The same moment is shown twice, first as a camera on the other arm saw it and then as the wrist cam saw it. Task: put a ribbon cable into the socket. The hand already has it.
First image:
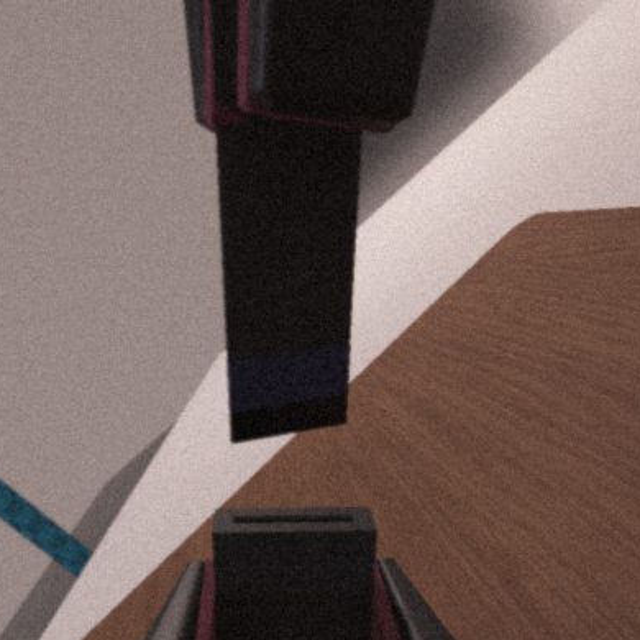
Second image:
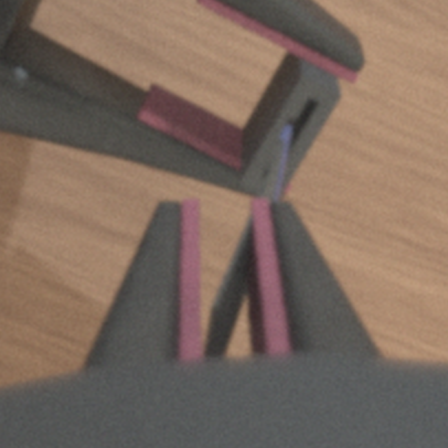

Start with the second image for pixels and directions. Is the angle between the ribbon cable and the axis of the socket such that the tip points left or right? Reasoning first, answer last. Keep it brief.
Tip at (282, 165)
50 mm back along its center line: (213, 347)
If it were straight, that would be at (292, 392)
The difference has a component of 75.9 px left
At about 11.05 px/mm, that's 75.9 / 11.05 = 6.9 mm
Its tail end leans asin(6.9 / 50) = 8° that way, so its tip points right
Answer: Right
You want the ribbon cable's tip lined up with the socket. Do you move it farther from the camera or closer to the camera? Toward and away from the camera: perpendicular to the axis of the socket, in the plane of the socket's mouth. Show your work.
The second image: tip at (282, 165), socket at (289, 141)
The first image: tip at (289, 432), socket at (293, 519)
Let g be the gap along the axis, d the offset away from the second image's camera, and s the offset to the right in the second image
s ≈ -1.2 mm
In the second image it looks 3.4 mm out along the axis: 0.39 g + 0.92 d + 0.01 s = 3.4
In the first image it looks 10.3 mm out along the axis: 0.9 g + 0.25 d + 0.36 s = 10.3
Solving: g = 12.3 mm, d = -1.5 mm
Answer: Farther
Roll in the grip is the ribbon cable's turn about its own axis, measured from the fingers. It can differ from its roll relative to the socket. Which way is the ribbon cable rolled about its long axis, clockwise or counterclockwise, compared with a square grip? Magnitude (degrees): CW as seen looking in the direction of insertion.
8 deg clockwise
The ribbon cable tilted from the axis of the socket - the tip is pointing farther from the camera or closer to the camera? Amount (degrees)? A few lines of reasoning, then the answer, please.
Tip at (282, 165)
50 mm back along its center line: (213, 347)
If it were straight, that would be at (292, 392)
The difference has a component of 41.8 px closer to the camera
At about 9.2 px/mm, that's 41.8 / 9.2 = 4.5 mm
Its tail end leans asin(4.5 / 50) = 5° that way, so its tip points farther from the camera
Answer: 5 deg farther
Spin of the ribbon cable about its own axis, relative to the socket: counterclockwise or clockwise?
Counterclockwise
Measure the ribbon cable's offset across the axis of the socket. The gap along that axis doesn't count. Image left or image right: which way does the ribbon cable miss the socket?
Image left
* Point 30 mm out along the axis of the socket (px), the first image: (295, 274)
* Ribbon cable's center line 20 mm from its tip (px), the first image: (290, 258)
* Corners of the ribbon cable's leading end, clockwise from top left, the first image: (230, 440), (343, 420), (346, 423), (232, 444)
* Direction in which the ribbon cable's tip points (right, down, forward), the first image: [0.00, 0.84, 0.55]
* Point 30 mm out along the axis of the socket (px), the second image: (295, 234)
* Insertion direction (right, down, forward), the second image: [0.08, -0.36, 0.93]
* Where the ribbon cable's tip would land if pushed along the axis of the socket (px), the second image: (281, 132)
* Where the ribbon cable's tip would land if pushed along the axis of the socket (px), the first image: (289, 525)
